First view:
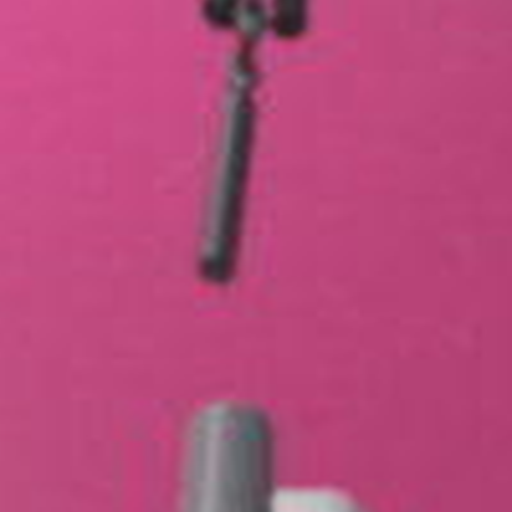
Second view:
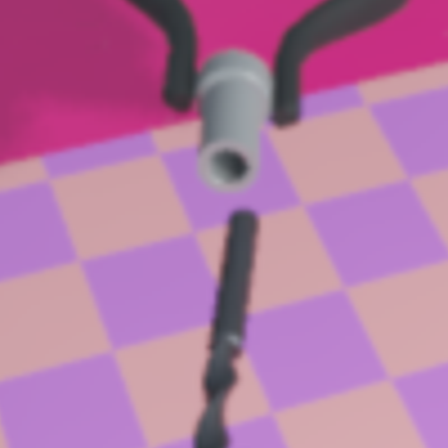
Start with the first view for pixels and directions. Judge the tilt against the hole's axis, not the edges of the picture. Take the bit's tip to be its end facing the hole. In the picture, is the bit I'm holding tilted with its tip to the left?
Yes

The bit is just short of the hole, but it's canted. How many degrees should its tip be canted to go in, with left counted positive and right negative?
-2°

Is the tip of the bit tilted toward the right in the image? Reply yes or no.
no

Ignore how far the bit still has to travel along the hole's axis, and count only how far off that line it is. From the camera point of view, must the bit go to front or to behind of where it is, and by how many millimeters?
To behind, 5.0 mm

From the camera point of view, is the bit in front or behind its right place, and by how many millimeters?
In front, 5.0 mm

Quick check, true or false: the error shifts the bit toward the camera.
True

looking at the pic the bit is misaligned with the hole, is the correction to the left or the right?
to the right

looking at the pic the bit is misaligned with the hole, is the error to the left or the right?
to the left

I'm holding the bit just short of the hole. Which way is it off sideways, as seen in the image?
Left.

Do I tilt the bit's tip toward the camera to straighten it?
Yes.
